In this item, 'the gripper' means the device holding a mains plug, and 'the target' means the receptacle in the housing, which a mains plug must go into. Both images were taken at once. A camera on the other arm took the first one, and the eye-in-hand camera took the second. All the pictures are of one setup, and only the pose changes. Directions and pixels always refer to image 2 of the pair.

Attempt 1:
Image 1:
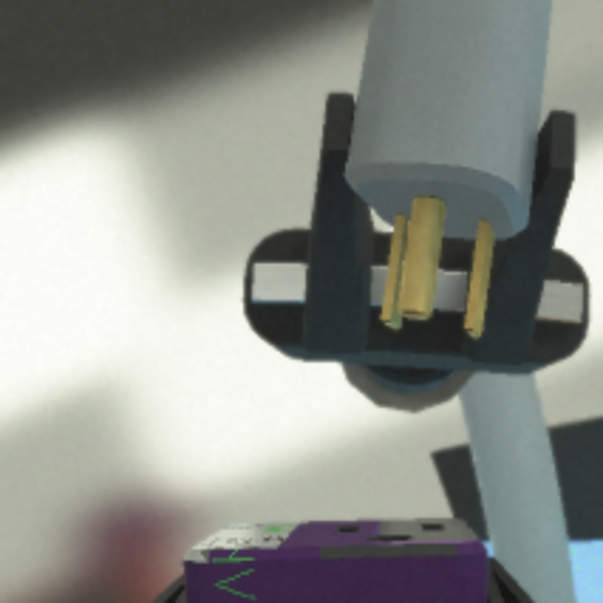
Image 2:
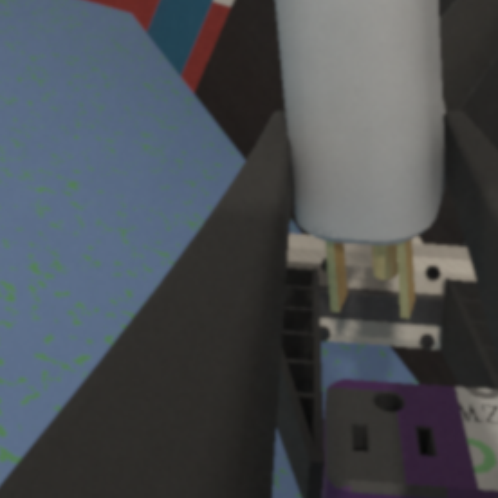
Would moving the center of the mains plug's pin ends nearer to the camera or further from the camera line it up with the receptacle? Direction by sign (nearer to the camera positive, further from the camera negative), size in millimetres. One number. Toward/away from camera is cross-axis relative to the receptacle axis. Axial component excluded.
-4
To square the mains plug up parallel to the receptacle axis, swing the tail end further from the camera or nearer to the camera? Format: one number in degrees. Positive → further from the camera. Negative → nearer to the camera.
2
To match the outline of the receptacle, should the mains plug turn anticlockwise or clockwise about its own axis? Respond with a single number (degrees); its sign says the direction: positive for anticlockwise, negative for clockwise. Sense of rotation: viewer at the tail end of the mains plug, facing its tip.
16

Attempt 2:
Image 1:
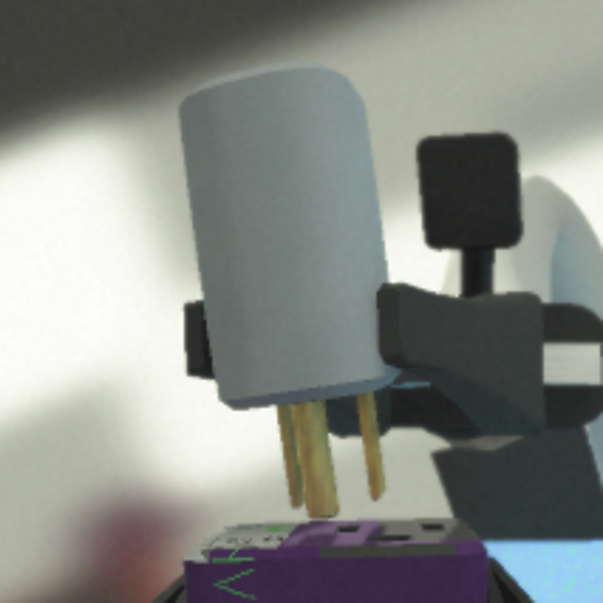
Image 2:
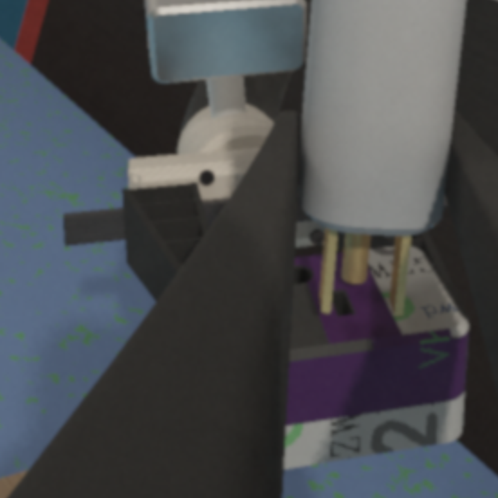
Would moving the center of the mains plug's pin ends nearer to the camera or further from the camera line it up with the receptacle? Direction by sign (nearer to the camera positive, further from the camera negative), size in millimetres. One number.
-5
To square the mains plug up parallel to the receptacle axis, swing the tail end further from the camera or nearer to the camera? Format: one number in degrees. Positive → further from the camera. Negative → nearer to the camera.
-7
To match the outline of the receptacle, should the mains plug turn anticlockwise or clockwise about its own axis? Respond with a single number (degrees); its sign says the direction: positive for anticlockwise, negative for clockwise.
9

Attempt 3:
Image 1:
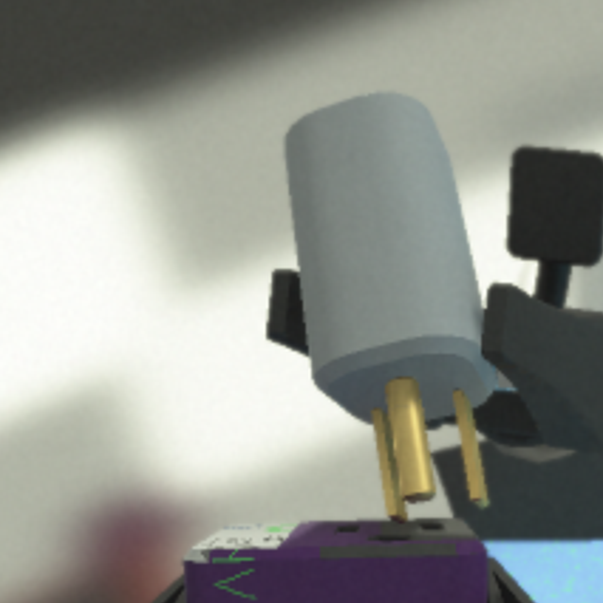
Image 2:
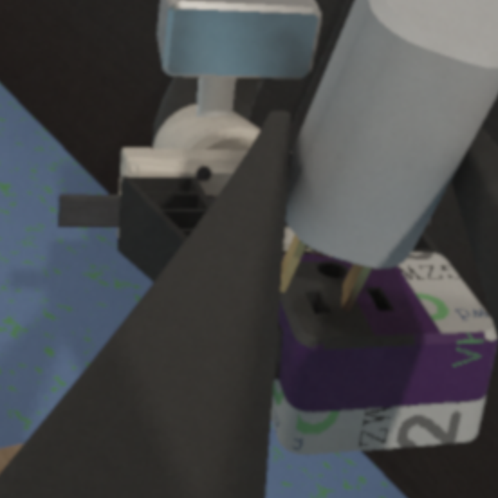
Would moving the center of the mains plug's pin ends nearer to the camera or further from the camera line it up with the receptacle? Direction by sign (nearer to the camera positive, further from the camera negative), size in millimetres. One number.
-2
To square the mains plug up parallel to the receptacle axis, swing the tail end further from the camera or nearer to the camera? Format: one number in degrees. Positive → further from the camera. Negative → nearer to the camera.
14
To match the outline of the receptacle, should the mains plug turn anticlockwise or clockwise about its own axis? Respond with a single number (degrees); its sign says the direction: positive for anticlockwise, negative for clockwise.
16

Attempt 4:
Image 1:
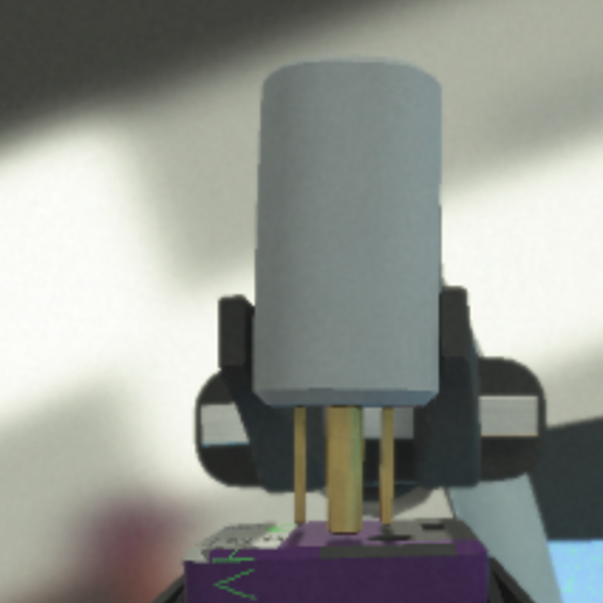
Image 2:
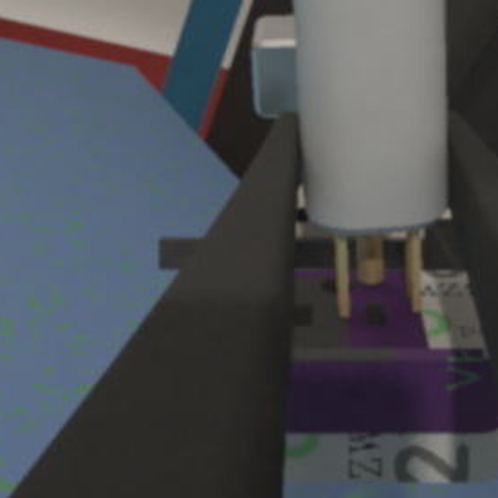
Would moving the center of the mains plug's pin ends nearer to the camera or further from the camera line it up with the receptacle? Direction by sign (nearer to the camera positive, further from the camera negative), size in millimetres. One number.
1
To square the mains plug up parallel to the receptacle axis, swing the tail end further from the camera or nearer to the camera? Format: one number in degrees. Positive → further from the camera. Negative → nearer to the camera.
-1
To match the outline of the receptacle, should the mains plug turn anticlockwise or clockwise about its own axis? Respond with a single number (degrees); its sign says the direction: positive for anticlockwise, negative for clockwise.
-4
